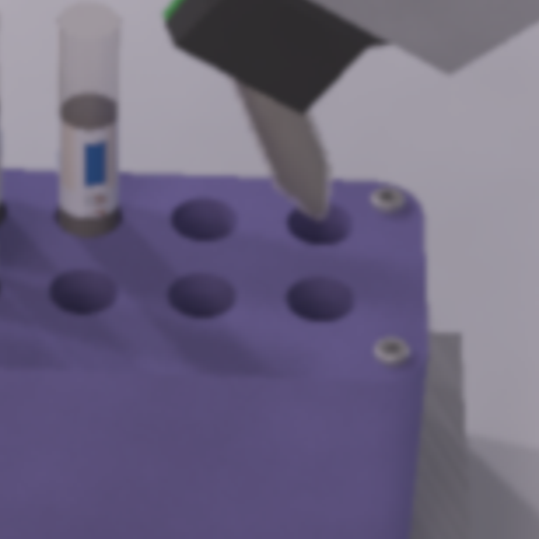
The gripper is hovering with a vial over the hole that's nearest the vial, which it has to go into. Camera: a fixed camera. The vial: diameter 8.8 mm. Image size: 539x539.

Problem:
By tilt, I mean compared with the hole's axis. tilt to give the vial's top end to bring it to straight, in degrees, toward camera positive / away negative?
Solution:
-3.9°
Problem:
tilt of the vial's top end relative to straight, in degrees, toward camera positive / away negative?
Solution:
+3.9°
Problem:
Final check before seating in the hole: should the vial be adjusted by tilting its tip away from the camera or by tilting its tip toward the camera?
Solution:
It should be adjusted by tilting its tip 3.9° toward the camera.
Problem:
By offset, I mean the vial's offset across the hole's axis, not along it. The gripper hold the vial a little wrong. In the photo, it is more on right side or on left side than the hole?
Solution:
Left side
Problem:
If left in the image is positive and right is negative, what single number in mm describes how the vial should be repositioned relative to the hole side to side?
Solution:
-0.9 mm
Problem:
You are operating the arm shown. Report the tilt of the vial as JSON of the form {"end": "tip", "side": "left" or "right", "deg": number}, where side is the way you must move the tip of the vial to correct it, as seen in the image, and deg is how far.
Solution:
{"end": "tip", "side": "left", "deg": 20.2}
